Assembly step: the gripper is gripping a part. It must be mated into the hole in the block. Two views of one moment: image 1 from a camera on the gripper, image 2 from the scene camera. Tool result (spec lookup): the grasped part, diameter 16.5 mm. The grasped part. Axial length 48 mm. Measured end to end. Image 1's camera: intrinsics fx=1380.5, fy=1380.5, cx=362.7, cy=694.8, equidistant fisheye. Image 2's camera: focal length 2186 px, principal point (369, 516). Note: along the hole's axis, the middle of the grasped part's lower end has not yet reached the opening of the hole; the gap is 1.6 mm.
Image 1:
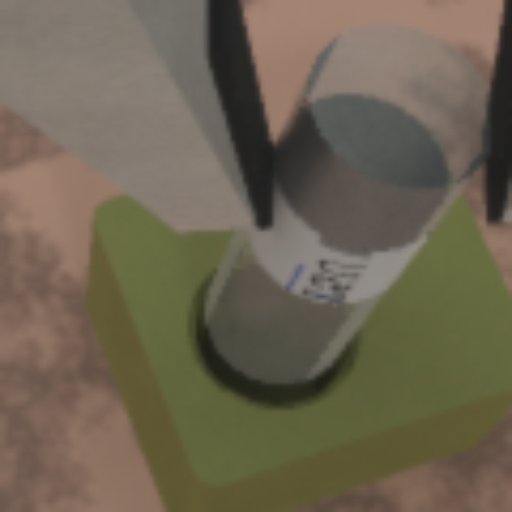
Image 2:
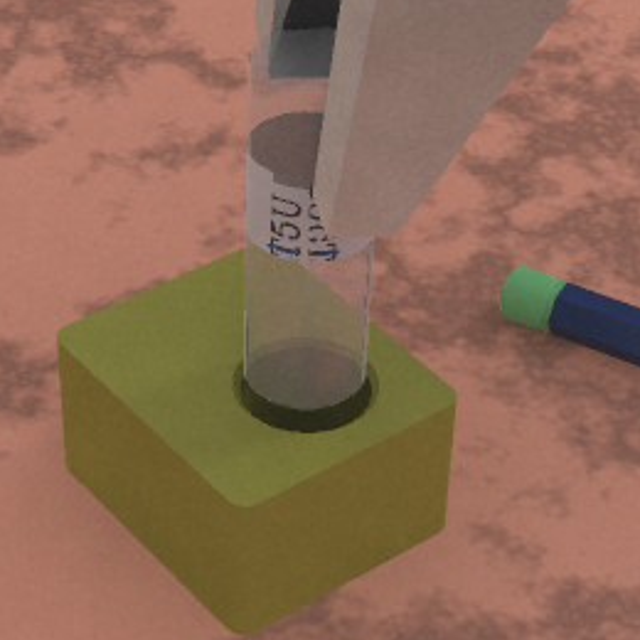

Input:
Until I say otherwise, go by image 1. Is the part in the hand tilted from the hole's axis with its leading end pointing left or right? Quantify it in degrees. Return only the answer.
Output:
4 degrees left
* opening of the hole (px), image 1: (274, 328)
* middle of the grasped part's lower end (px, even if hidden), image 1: (274, 320)
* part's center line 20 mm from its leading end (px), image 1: (319, 244)
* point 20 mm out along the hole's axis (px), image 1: (307, 250)
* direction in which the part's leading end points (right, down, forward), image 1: [-0.28, 0.13, 0.95]
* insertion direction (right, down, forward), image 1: [-0.22, 0.16, 0.96]
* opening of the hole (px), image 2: (305, 383)
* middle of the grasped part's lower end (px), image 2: (304, 376)
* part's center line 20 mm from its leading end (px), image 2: (308, 252)
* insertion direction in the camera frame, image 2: [-0.04, 0.72, 0.69]
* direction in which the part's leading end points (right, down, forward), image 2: [-0.05, 0.76, 0.65]
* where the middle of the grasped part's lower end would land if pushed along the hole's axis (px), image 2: (304, 385)
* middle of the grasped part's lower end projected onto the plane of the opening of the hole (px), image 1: (272, 326)
